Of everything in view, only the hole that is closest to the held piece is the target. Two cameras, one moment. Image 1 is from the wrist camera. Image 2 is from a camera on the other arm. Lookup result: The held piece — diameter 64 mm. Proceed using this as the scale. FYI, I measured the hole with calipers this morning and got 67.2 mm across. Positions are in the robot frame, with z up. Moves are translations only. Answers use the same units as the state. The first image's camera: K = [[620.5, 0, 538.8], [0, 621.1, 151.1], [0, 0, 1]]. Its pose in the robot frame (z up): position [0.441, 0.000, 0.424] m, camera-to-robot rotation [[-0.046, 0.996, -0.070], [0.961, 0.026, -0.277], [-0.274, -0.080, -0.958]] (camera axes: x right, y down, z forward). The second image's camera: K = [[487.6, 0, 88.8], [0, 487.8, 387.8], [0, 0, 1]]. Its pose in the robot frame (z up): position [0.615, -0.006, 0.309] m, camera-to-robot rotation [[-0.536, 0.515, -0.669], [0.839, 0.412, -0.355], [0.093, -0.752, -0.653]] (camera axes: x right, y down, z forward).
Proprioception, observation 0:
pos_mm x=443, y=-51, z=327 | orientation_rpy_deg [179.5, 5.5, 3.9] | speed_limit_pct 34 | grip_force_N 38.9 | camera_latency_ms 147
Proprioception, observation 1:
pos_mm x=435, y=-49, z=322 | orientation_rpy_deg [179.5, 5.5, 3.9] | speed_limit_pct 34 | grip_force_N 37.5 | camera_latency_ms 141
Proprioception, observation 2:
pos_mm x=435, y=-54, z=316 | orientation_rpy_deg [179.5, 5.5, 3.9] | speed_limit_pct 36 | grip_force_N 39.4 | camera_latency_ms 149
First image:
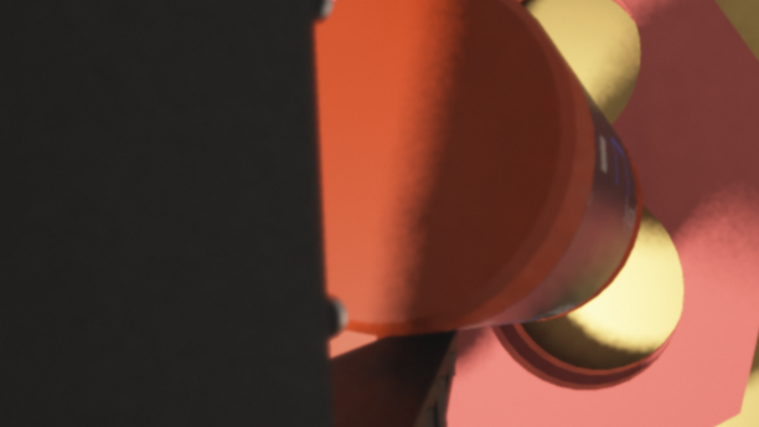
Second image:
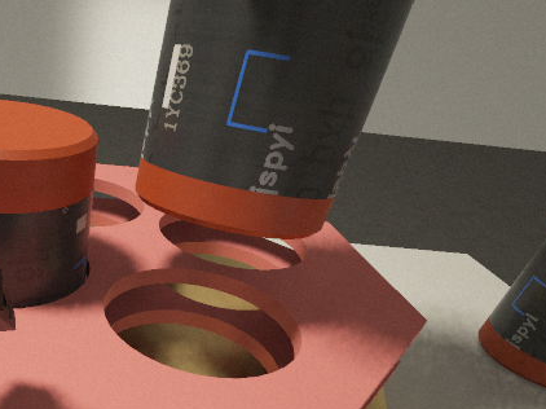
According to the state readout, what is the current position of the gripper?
x=435, y=-54, z=316
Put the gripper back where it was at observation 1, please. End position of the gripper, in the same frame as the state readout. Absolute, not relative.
x=435, y=-49, z=322
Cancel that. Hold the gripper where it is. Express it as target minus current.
x=0, y=0, z=0
